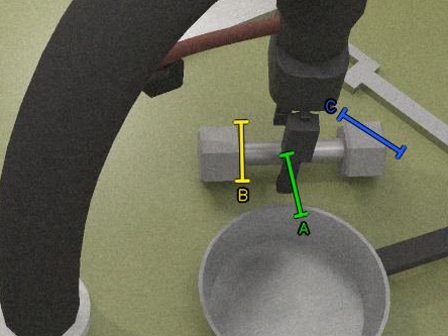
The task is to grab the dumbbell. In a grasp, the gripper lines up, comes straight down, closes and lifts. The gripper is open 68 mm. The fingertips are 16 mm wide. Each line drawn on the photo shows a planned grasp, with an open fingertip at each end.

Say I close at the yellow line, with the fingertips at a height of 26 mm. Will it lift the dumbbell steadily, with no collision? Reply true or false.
false
